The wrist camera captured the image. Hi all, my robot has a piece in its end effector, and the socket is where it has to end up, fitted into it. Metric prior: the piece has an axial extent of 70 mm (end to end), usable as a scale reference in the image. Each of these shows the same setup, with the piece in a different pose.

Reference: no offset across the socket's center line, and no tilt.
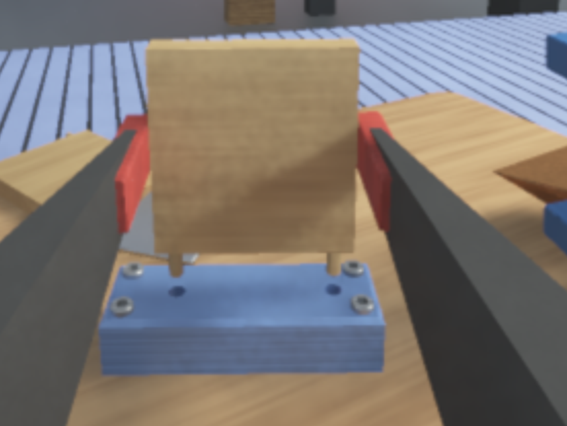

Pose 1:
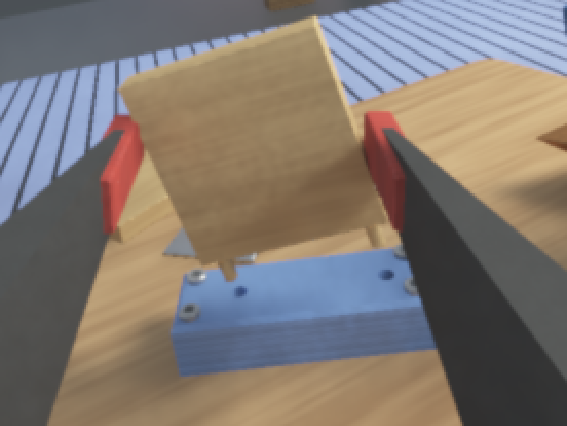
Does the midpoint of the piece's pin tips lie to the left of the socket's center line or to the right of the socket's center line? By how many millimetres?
1.5 mm left
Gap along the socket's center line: 12.4 mm

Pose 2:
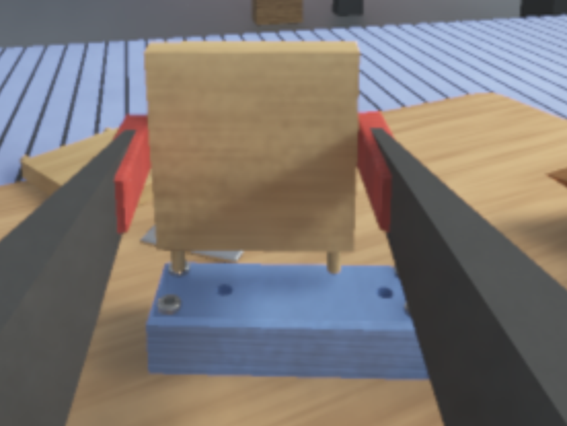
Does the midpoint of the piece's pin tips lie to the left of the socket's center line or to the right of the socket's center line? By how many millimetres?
14.1 mm left
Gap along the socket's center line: 2.4 mm

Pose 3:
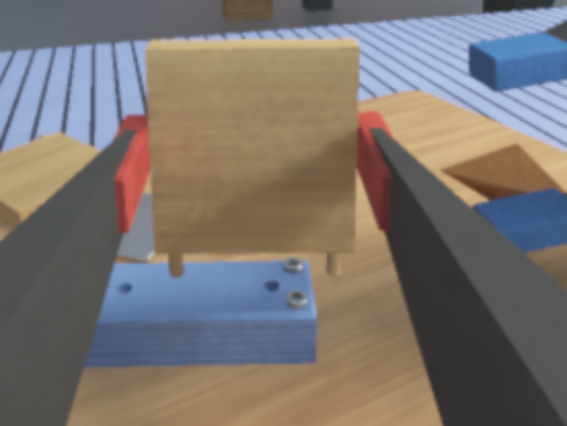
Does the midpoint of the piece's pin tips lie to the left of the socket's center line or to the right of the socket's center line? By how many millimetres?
17.3 mm right
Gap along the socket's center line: 10.7 mm

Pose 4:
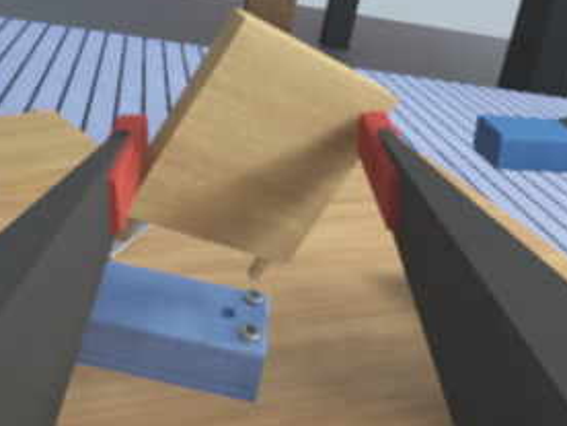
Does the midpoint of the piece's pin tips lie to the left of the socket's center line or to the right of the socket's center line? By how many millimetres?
8.4 mm right
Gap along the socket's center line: 19.5 mm

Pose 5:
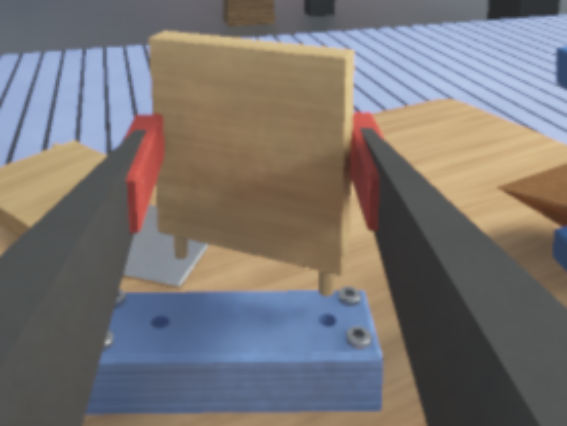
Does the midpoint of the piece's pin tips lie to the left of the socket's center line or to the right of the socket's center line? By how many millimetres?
2.0 mm right
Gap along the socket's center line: 5.6 mm

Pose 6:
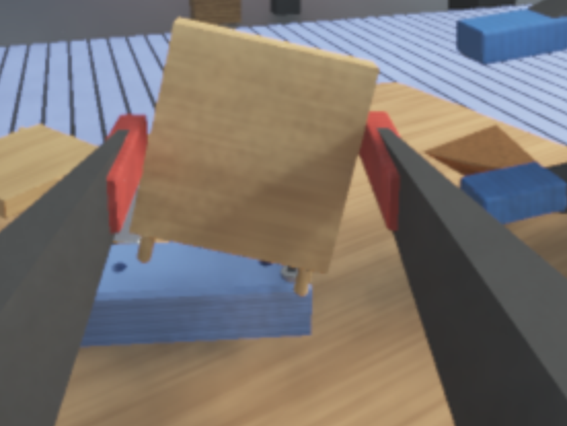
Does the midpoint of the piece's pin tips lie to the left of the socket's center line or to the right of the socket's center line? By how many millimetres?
8.6 mm right
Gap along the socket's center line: 6.5 mm

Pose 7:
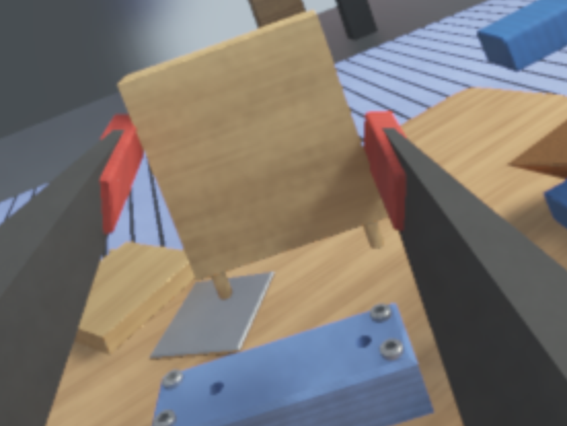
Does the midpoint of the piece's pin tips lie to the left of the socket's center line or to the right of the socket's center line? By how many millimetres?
13.0 mm right
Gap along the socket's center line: 26.7 mm
